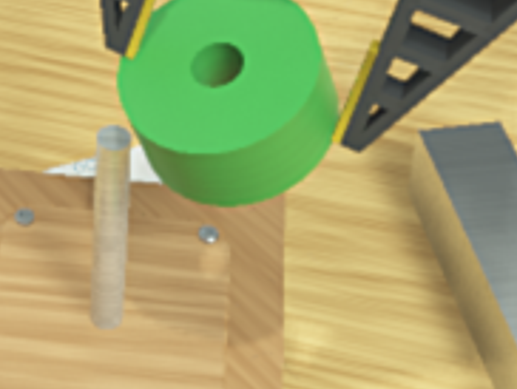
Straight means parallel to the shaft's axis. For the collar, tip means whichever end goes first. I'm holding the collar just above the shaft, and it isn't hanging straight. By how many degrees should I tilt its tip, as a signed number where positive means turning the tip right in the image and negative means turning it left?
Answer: -16.8°

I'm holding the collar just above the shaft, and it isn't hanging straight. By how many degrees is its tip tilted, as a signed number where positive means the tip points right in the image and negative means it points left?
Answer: 16.8°

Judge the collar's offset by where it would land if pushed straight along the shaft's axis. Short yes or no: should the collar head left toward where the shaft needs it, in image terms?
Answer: Yes

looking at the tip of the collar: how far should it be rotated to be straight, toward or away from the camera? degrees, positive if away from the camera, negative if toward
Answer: -12.1°

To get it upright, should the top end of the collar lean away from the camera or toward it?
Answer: away

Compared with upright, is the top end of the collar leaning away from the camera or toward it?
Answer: toward
